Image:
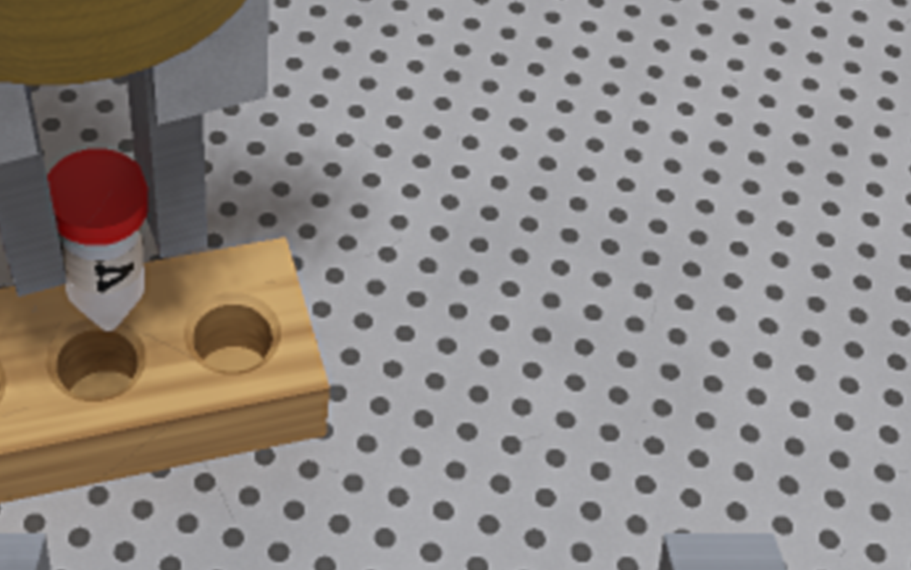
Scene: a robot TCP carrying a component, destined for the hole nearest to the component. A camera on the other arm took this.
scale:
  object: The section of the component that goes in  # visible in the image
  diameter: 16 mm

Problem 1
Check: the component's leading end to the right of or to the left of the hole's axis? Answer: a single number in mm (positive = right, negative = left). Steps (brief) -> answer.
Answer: Lower end at [108, 322], hole at [96, 358]
Gap along the axis ≈ 9.6 mm
Pushed straight in, it lands at [112, 346]
Its miss has a component of 18.1 px right
Scale that way ≈ 4.65 px/mm
Offset = 18.1 / 4.65 = 3.9 mm
Answer: 3.9
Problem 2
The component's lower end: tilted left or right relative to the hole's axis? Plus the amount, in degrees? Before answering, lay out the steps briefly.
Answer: Lower end at [108, 322]
30 mm back along its center line: [100, 238]
If it were straight, that would be at [95, 240]
The difference has a component of 5.5 px right
At about 5.17 px/mm, that's 5.5 / 5.17 = 1.1 mm
Its back end leans asin(1.1 / 30) = 2° that way, so its lower end points left
Answer: Left, 2°
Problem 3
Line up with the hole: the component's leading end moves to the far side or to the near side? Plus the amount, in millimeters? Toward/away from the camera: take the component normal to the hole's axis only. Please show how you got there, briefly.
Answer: Lower end at [108, 322], hole at [96, 358]
Gap along the axis ≈ 9.6 mm
Pushed straight in, it lands at [112, 346]
Its miss has a component of 9.5 px to the far side
Scale that way ≈ 3.88 px/mm
Offset = 9.5 / 3.88 = 2.4 mm
Answer: Near side, 2.4 mm
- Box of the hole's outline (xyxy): [55, 324, 137, 393]
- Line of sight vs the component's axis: 34°
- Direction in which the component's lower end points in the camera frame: [-0.09, 0.56, 0.83]
